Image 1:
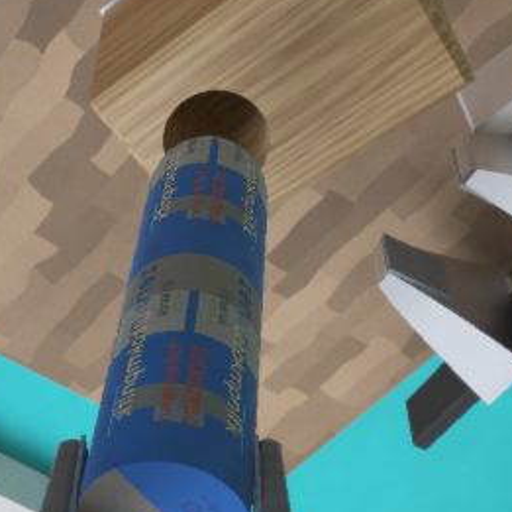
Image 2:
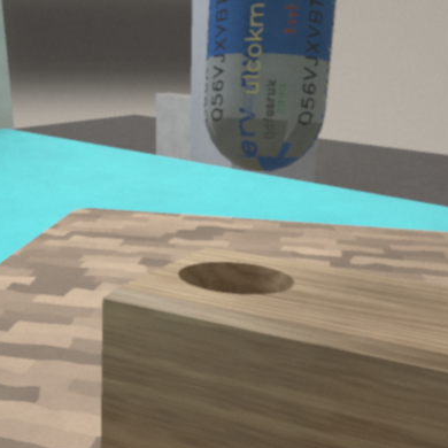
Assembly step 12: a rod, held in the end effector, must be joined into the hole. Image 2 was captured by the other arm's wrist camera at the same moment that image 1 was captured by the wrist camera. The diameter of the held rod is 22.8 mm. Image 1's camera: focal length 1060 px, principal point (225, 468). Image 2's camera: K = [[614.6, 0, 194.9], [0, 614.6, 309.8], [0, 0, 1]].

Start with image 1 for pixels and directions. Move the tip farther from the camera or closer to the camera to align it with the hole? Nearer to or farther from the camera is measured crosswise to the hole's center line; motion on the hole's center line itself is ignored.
Farther
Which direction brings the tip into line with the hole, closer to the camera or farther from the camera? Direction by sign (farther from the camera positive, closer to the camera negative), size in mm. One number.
4.2
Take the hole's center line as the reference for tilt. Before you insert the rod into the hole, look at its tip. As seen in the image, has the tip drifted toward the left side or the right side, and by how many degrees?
The right side, 4 degrees
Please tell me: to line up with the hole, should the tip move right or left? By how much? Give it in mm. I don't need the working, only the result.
1.1 mm right
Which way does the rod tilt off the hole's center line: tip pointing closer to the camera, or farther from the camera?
Farther
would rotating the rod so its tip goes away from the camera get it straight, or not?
no
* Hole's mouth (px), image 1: (216, 142)
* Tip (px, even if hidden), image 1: (212, 171)
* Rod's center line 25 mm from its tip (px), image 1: (203, 235)
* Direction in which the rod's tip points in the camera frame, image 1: [0.05, -0.67, 0.74]
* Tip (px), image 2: (259, 170)
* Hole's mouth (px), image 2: (236, 276)
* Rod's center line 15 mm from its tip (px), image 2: (265, 88)
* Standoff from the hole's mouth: 20.6 mm
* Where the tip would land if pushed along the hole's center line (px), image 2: (250, 273)
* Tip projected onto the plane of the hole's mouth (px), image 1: (211, 123)
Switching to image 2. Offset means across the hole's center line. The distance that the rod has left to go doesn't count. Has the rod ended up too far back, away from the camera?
Yes
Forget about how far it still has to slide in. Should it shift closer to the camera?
Yes
